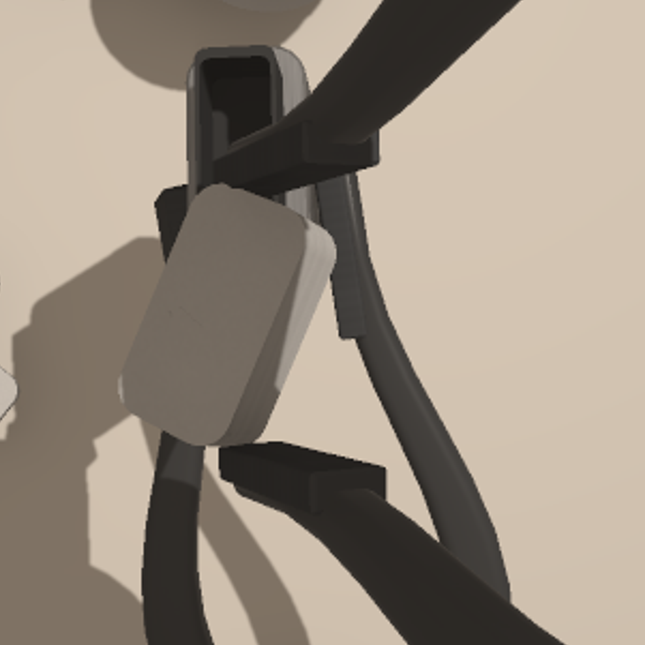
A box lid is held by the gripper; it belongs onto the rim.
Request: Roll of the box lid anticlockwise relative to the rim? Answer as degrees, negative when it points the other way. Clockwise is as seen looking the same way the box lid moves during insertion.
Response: -24.1
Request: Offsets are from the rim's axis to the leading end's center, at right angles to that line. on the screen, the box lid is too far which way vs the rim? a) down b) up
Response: a
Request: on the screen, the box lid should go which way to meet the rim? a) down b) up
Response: b
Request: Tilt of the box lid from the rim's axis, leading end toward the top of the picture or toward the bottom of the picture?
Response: Down
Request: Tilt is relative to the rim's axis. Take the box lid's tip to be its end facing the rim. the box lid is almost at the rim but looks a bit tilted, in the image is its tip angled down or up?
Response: its tip is angled down.
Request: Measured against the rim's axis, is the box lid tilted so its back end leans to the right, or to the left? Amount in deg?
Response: Left, 16.5 deg
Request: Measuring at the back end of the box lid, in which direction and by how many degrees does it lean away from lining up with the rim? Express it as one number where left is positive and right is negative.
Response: +16.5°
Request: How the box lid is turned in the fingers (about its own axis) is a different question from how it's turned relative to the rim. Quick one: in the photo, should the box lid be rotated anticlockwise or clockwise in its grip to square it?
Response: It should be rotated anticlockwise in its grip.
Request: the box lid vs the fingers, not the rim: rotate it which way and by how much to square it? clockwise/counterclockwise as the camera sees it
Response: counterclockwise, 23.0°
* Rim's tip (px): (235, 137)
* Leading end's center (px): (247, 324)
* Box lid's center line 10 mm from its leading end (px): (218, 315)
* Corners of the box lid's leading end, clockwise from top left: (240, 196), (346, 237), (253, 457), (152, 406)
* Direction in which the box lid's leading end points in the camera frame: [0.39, 0.15, 0.91]
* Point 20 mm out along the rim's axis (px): (217, 111)
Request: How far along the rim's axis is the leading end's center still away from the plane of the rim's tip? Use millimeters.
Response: Hard to tell when looking along the axis: roughly 0 to 10 mm. A look from the side would help.
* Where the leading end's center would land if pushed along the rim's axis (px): (250, 324)
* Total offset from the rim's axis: 28.1 mm
